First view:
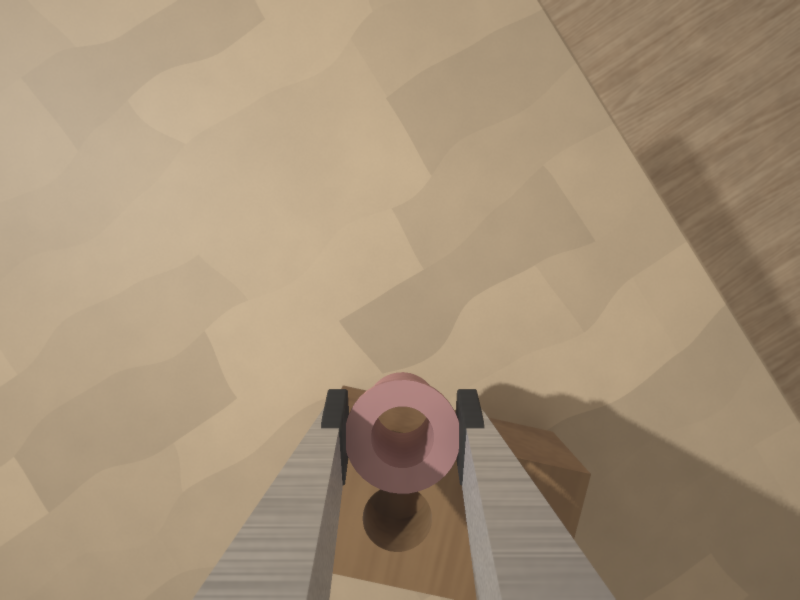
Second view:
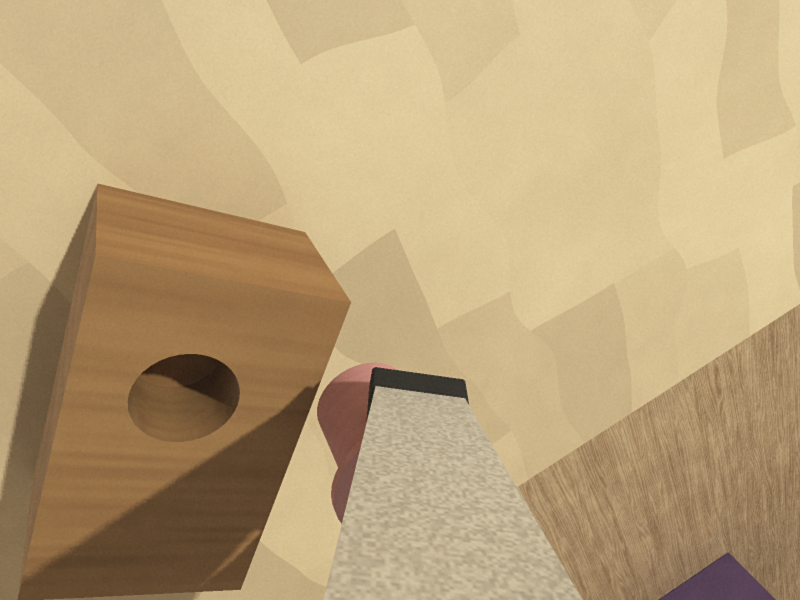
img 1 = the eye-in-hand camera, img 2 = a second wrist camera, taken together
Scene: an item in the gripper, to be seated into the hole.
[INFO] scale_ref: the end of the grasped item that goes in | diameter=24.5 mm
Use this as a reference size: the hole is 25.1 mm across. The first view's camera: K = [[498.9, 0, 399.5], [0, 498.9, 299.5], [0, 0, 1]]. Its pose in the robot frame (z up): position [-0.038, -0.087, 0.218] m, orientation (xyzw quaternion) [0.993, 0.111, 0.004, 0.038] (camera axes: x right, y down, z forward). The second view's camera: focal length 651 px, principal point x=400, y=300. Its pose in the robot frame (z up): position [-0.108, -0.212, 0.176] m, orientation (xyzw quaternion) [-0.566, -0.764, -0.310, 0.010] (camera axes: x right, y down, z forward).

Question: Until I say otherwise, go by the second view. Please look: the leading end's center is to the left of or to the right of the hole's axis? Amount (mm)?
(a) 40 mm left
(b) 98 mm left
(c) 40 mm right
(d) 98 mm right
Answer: c

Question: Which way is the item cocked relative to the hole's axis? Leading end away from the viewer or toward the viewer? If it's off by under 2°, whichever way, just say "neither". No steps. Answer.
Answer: neither

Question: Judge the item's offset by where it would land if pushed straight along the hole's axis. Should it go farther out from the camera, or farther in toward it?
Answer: Farther in toward the camera, 16 mm.

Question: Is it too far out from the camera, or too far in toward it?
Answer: Too far out from the camera, 16 mm.
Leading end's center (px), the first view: x=402, y=407
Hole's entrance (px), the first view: x=397, y=518
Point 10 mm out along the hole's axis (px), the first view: x=397, y=533
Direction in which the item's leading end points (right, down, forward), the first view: [0.00, -0.08, 1.00]
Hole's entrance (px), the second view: x=185, y=399
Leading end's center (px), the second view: x=363, y=403
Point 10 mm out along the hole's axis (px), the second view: x=190, y=425
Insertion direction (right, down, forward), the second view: [-0.37, -0.46, 0.81]
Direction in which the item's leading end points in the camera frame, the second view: [-0.37, -0.46, 0.81]
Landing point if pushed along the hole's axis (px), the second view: x=356, y=390
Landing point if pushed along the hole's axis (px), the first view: x=402, y=402

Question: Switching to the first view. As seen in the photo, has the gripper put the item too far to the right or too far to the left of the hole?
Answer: It has put it too far to the right.

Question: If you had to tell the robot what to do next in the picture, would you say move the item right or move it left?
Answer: I'd say move it left.
